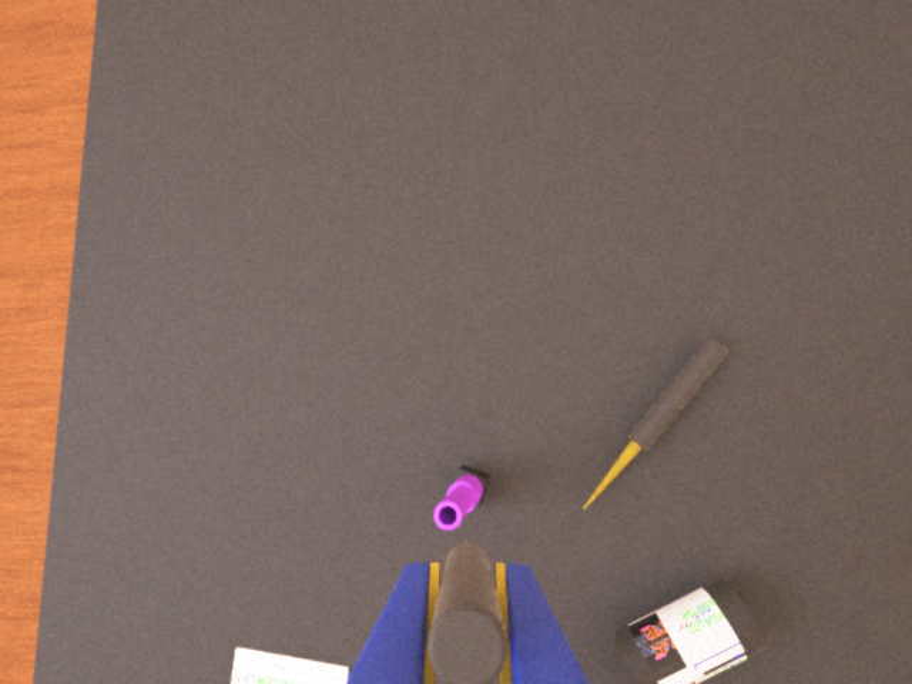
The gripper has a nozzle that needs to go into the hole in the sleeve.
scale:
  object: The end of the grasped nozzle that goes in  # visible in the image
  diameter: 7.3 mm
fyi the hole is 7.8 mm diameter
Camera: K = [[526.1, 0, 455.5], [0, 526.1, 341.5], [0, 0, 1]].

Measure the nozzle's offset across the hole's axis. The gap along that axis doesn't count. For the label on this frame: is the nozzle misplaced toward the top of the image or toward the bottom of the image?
Bottom
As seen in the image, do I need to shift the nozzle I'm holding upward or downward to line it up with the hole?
upward
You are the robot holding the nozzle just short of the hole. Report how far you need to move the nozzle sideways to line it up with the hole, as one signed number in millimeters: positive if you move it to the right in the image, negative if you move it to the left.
-10 mm
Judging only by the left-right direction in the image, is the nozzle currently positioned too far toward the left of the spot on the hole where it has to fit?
No
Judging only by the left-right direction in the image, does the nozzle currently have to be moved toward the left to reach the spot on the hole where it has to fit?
Yes
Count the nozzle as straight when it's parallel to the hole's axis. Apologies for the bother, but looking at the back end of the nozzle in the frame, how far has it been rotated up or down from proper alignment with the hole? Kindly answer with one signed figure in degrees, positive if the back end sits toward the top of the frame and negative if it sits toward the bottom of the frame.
+6°
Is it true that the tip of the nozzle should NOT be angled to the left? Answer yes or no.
yes
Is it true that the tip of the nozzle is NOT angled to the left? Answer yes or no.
no
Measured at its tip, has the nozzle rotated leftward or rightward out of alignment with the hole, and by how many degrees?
Leftward, 6°
